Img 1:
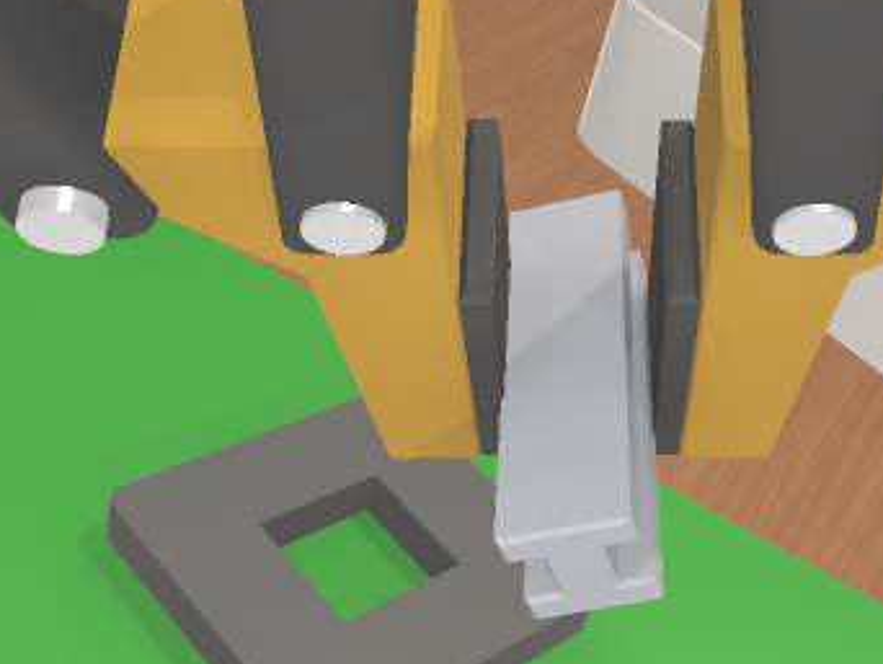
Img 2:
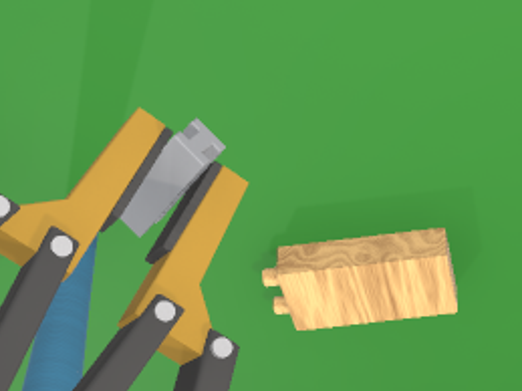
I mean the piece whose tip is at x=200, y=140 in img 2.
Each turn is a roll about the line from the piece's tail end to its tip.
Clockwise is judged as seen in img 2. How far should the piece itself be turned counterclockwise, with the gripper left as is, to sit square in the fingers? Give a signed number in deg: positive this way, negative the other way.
15

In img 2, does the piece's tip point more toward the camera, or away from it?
Toward

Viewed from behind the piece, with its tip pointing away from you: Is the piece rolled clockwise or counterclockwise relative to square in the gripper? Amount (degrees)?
Counterclockwise, 15°
